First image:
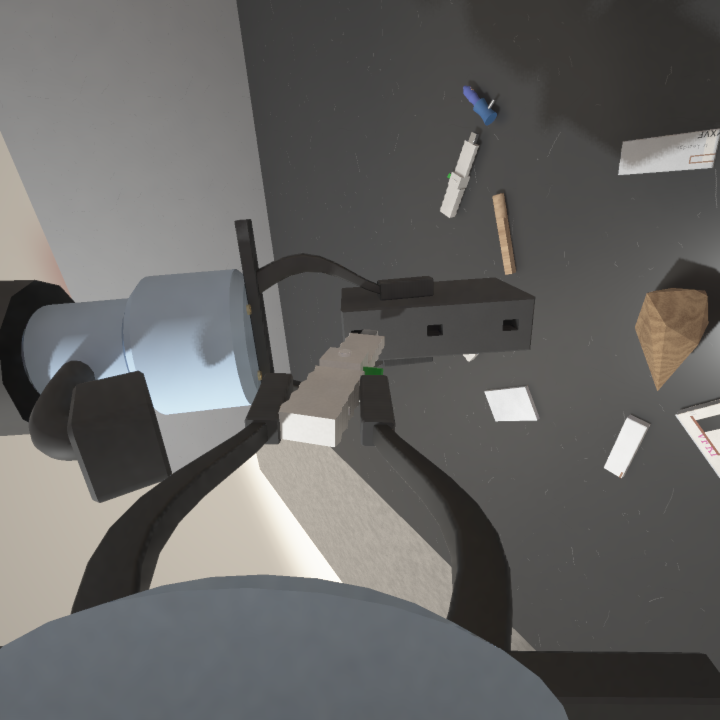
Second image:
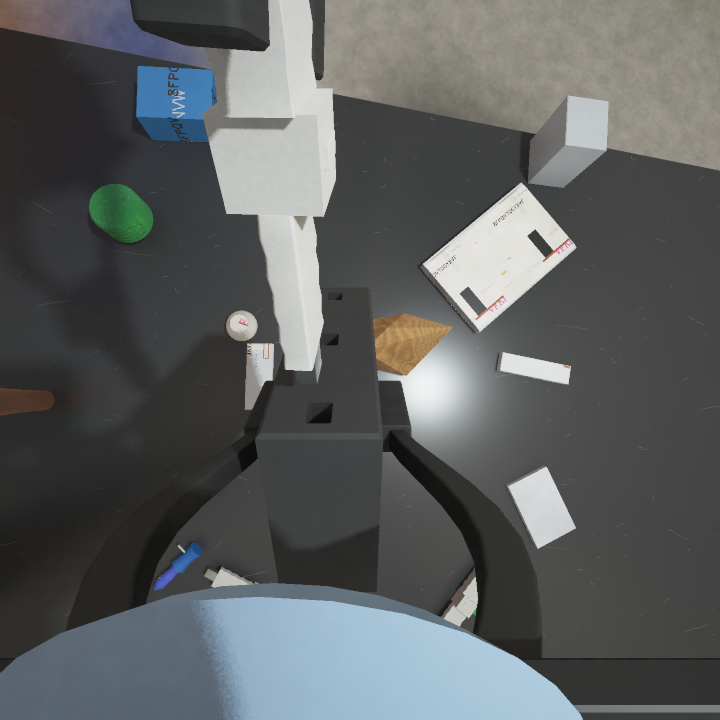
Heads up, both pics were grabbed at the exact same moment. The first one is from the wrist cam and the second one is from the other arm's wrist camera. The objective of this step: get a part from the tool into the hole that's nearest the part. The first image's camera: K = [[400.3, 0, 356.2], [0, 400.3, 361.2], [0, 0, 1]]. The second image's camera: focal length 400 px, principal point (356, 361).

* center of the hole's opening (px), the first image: (359, 335)
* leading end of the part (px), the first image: (370, 334)
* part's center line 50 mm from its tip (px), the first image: (342, 376)
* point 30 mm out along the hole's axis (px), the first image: (361, 357)
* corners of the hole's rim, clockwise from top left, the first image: (350, 330), (367, 329), (367, 340), (351, 341)
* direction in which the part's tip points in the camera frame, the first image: [0.23, -0.36, 0.90]
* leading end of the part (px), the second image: (309, 373)
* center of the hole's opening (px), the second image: (319, 412)
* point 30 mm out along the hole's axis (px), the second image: (312, 286)
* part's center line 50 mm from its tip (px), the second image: (276, 131)
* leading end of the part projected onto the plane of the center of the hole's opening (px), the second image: (311, 399)
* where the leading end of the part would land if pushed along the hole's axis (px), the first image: (369, 330)
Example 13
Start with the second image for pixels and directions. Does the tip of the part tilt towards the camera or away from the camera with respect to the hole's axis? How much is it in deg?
away, 15°
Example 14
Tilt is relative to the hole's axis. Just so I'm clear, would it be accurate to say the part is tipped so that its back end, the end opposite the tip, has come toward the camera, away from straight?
Yes
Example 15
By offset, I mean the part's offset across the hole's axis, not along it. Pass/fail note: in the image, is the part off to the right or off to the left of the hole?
Off to the left
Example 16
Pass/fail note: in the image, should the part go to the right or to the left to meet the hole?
To the right
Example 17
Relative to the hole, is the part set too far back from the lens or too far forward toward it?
Too far back from the lens, 6 mm.
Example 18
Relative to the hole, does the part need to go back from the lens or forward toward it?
Forward toward the lens, 6 mm.
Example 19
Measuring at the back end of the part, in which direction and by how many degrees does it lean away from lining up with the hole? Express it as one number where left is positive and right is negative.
+2°
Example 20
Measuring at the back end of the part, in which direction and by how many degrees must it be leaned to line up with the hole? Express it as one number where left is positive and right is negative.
-2°
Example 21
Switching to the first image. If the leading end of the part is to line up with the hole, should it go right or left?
left
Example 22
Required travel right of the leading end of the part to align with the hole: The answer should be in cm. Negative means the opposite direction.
-0.5
